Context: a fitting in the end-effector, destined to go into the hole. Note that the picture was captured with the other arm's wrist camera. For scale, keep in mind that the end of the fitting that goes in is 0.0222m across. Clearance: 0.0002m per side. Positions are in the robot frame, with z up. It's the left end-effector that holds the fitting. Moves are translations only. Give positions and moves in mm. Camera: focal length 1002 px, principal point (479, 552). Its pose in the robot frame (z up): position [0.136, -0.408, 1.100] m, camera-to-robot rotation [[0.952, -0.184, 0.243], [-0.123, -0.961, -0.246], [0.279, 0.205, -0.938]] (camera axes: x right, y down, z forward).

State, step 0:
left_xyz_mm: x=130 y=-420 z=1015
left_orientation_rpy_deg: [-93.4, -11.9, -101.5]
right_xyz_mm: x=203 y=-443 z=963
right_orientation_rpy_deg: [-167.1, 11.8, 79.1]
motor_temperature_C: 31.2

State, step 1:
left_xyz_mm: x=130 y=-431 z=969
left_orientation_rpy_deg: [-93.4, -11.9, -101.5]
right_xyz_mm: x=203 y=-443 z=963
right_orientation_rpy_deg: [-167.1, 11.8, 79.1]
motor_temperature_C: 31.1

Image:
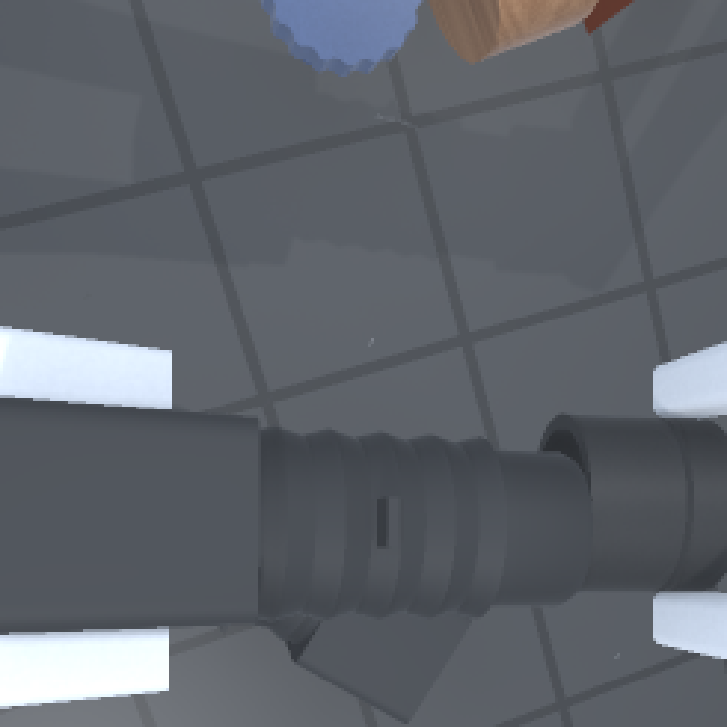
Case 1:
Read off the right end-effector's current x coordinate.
203 mm
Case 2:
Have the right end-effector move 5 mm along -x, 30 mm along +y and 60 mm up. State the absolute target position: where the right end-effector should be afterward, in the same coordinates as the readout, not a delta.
x=198 y=-413 z=1023
